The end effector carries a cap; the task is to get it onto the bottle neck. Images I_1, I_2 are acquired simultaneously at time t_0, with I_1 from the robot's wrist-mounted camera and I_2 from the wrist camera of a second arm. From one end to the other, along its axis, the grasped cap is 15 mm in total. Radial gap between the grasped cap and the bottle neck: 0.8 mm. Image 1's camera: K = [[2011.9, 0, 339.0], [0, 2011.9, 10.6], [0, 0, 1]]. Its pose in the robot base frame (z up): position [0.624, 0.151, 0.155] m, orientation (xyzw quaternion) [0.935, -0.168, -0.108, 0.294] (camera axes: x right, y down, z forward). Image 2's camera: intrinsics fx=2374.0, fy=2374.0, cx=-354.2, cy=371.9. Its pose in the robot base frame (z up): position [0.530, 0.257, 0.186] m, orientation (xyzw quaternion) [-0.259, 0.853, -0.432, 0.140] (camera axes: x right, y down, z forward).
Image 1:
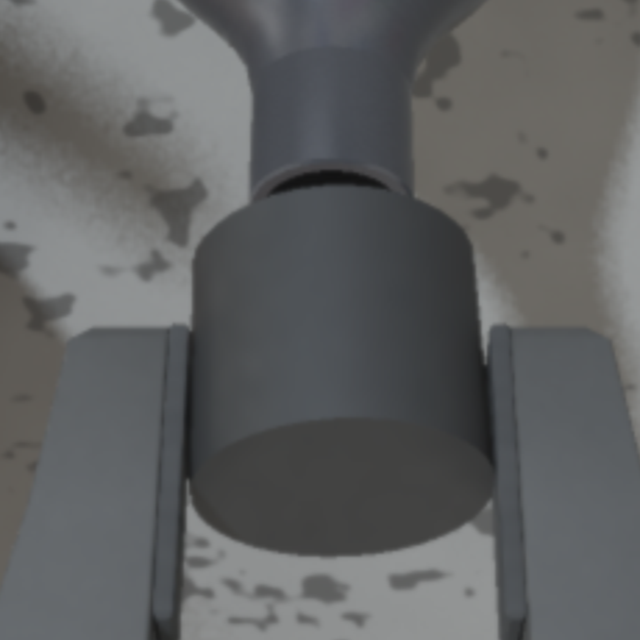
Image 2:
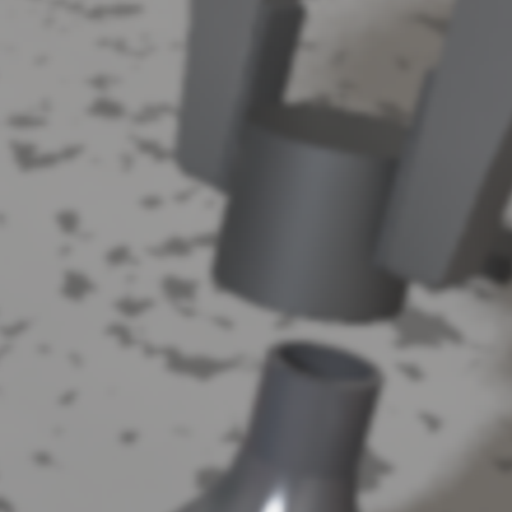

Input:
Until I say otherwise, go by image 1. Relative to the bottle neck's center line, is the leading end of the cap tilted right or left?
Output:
left
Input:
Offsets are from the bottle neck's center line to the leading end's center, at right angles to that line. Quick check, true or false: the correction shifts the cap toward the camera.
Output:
False
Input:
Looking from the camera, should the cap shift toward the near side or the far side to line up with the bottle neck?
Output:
Far side
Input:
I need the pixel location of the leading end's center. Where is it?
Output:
(333, 263)
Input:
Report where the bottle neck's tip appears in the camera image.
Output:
(331, 209)
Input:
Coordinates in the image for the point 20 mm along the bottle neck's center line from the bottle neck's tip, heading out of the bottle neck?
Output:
(330, 485)
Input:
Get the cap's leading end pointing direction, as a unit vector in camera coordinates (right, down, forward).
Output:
[-0.04, -0.77, 0.64]
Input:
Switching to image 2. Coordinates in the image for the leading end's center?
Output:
(305, 291)
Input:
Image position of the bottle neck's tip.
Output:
(325, 362)
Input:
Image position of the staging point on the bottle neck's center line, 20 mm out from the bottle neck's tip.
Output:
(380, 161)
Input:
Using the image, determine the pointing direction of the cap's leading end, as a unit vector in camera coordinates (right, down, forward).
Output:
[-0.11, 0.93, 0.36]
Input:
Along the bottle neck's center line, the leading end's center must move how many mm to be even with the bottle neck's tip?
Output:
7.7 mm
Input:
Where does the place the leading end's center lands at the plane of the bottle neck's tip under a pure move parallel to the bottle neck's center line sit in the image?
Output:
(285, 368)
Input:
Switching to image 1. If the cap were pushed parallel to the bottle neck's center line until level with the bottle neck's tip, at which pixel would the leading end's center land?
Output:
(333, 162)
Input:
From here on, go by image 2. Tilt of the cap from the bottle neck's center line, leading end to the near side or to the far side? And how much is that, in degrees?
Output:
near side, 1°
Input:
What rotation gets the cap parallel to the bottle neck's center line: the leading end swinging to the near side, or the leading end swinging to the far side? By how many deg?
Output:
far side, 1°
